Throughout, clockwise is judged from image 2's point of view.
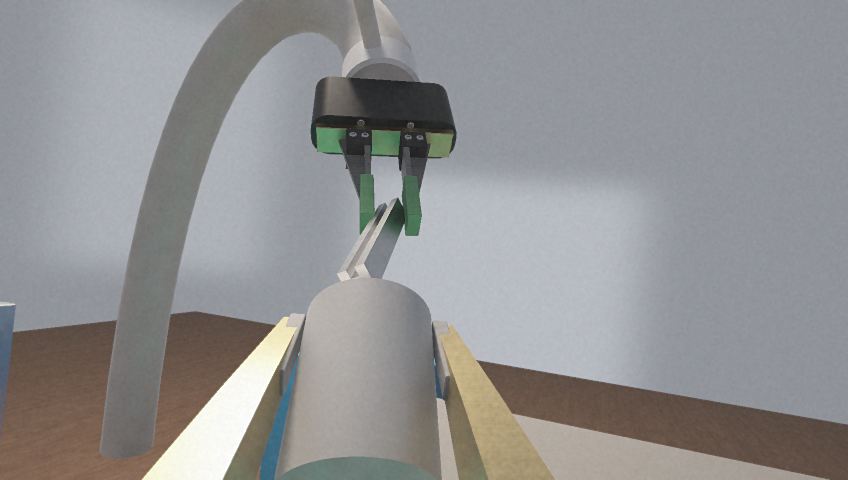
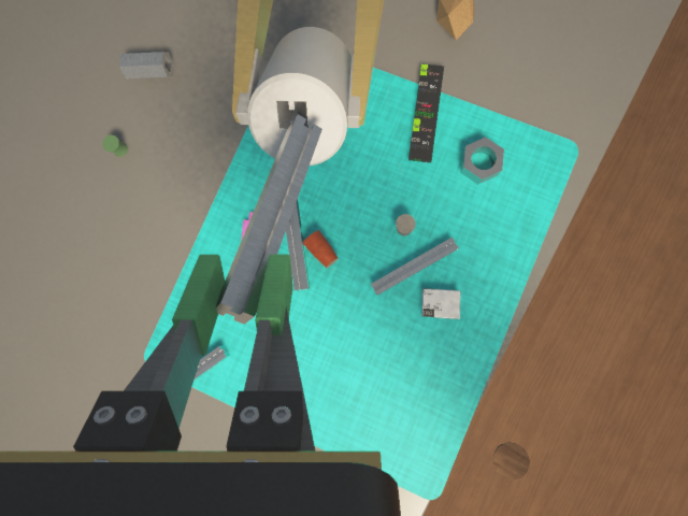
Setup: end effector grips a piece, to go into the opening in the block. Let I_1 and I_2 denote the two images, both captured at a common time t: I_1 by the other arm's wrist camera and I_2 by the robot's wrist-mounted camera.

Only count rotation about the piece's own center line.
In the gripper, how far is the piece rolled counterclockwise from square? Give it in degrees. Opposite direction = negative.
-29
